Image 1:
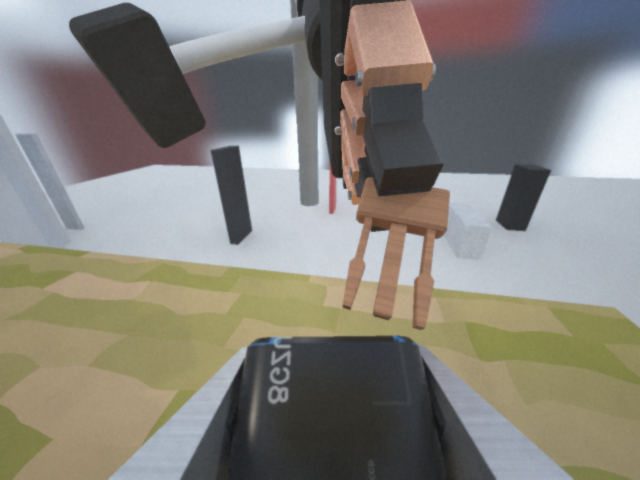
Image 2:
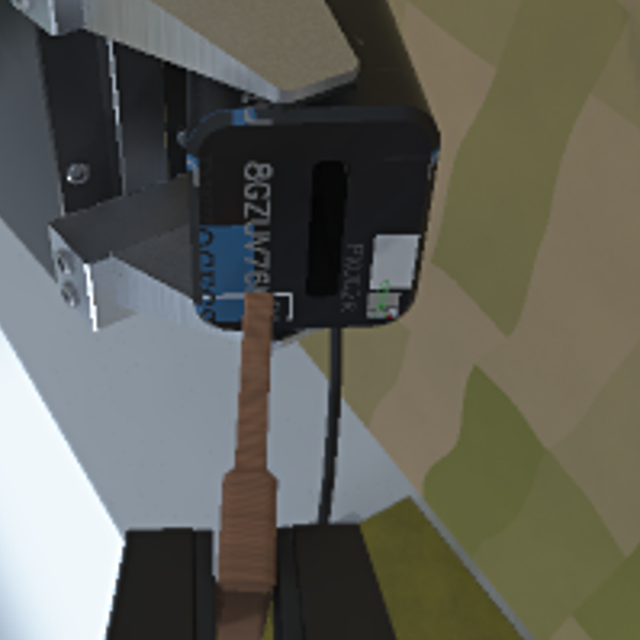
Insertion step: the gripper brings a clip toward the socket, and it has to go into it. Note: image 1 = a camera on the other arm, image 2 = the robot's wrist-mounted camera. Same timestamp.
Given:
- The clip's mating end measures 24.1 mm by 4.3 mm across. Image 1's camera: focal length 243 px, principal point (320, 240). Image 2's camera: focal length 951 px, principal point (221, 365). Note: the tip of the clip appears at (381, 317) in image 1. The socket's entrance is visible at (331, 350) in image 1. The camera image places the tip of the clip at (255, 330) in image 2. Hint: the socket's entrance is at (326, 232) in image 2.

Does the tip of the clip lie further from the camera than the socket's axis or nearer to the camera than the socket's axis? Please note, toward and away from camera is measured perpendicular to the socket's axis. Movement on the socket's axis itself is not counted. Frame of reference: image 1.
Nearer
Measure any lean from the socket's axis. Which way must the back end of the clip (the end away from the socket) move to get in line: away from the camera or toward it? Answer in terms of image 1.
Away from the camera
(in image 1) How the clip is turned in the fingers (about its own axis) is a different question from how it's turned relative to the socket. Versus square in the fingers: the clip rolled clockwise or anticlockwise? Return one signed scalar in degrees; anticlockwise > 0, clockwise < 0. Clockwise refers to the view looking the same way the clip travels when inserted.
-1
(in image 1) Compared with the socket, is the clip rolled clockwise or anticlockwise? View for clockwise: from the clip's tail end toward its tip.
Clockwise
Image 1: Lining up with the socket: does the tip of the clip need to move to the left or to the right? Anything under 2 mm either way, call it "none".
Left
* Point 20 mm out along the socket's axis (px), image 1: (329, 287)
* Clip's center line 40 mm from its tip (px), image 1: (402, 201)
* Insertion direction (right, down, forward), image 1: [0.00, 0.83, -0.55]
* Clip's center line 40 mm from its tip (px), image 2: (243, 575)
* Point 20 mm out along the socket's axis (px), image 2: (342, 315)
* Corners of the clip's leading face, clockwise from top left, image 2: (245, 291), (273, 293), (265, 365), (240, 363)
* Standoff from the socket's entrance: 0.65 cm
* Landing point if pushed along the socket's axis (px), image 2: (253, 304)
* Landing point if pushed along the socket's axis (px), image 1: (385, 342)
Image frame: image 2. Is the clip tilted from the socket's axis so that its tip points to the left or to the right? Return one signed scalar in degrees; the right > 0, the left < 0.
8
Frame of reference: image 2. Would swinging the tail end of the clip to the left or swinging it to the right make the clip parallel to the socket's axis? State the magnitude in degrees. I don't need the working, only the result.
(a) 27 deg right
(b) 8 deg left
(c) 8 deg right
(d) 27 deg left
c
